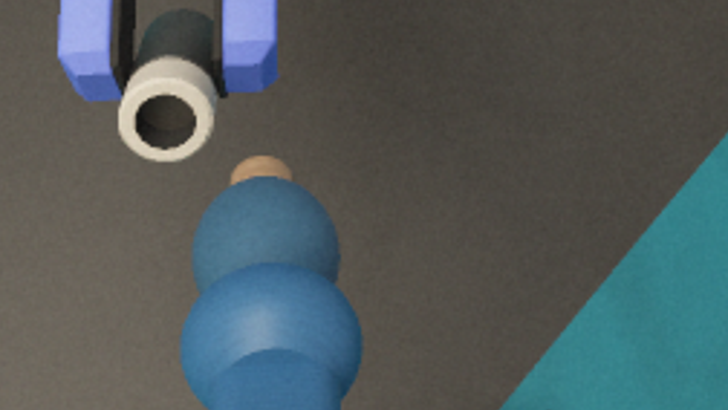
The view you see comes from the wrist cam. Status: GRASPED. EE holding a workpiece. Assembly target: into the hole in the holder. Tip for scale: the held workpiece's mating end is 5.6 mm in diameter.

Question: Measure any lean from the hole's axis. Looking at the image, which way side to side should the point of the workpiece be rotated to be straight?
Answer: Right

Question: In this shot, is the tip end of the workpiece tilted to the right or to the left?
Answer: It's tilted to the left.

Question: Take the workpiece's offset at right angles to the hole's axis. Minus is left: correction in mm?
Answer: -9.8 mm

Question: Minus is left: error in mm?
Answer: 9.8 mm

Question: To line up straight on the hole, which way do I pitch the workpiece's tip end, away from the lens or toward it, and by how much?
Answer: Away from the lens, 2°
